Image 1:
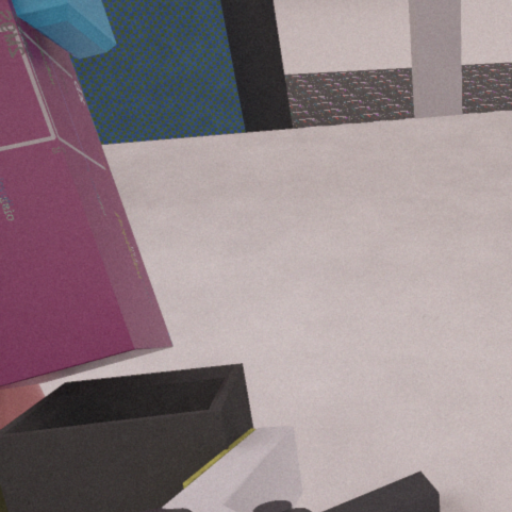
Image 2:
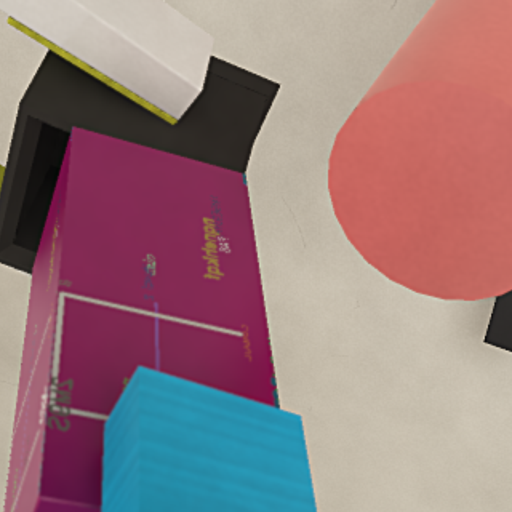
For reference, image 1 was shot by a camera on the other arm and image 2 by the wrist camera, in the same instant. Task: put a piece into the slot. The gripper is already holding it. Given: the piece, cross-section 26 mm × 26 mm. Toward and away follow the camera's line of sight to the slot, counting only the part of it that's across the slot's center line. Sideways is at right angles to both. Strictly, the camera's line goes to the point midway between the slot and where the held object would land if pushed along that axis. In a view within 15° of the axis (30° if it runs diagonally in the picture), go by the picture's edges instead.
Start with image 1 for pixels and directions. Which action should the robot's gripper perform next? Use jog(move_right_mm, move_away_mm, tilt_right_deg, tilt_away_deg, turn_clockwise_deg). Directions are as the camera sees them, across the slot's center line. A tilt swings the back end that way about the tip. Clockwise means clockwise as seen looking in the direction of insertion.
jog(7.0, -6.8, 7, -14, 0)
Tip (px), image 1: x=85, y=367
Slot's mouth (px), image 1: x=135, y=394
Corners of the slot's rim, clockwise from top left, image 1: x=21, y=428, x=78, y=384, x=223, y=368, x=201, y=407
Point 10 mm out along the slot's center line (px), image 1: x=124, y=343
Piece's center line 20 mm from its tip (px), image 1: x=46, y=265
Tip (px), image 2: x=136, y=221
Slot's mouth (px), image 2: x=104, y=226
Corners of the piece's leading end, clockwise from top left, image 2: x=72, y=125, x=245, y=173, x=190, y=303, x=33, y=266
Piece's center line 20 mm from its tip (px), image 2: x=136, y=305
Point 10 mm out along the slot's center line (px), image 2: x=87, y=269
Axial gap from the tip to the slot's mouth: 5 mm
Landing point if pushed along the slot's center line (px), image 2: x=144, y=199
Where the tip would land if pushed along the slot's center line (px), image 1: x=91, y=394
